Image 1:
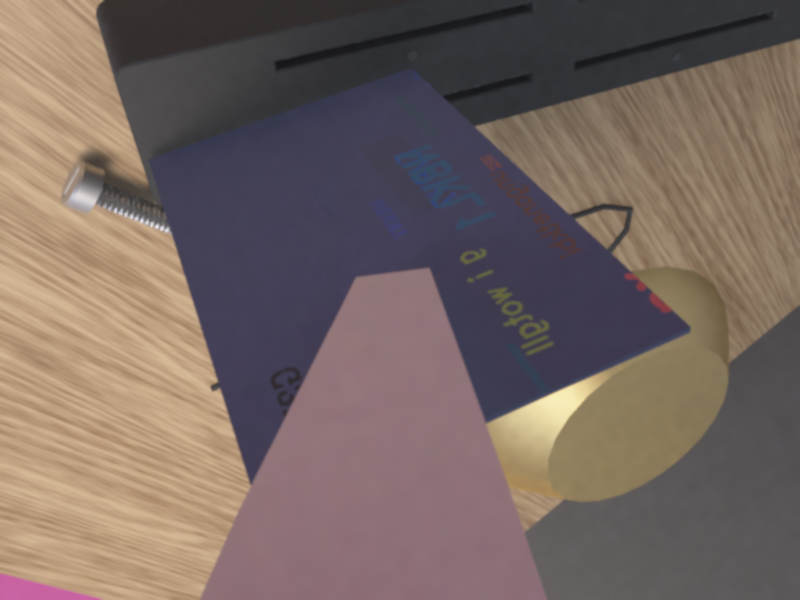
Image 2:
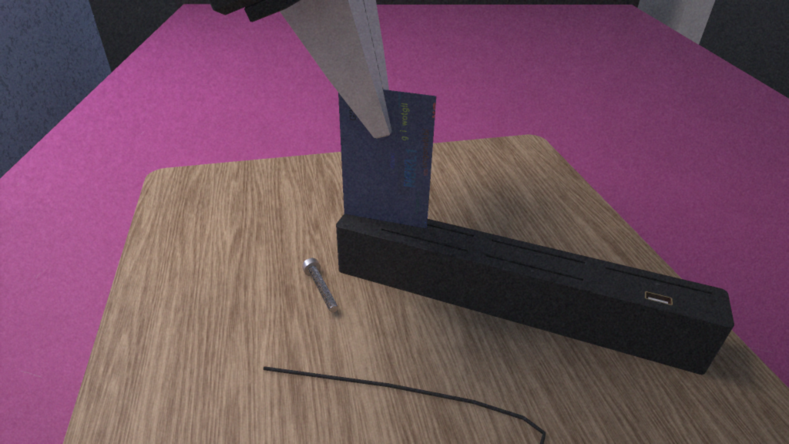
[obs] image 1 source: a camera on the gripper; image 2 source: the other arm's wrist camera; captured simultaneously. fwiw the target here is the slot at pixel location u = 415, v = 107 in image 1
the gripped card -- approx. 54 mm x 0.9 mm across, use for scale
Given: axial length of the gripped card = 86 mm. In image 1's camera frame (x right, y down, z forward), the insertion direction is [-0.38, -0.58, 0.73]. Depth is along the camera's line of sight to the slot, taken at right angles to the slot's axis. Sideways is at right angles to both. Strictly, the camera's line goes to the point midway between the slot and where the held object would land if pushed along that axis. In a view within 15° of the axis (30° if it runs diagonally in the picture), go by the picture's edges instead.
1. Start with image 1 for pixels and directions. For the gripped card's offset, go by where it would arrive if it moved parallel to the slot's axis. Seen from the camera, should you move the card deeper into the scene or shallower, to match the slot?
Deeper
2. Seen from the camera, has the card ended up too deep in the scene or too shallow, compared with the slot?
Too shallow
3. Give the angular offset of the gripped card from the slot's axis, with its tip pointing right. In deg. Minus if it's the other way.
0
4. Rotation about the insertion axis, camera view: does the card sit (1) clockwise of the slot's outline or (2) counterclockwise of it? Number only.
2
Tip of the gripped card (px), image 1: [284, 113]
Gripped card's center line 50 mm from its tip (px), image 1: [375, 251]
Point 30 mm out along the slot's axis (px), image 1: [480, 172]
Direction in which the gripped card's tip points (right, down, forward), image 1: [-0.38, -0.58, 0.73]
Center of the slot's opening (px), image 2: [423, 239]
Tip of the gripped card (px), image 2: [384, 220]
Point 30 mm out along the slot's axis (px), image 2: [426, 198]
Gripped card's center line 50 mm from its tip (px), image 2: [385, 150]
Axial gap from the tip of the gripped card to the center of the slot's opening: 0.0017 m
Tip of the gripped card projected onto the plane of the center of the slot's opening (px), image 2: [384, 223]
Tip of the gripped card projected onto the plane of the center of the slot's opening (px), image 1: [282, 110]
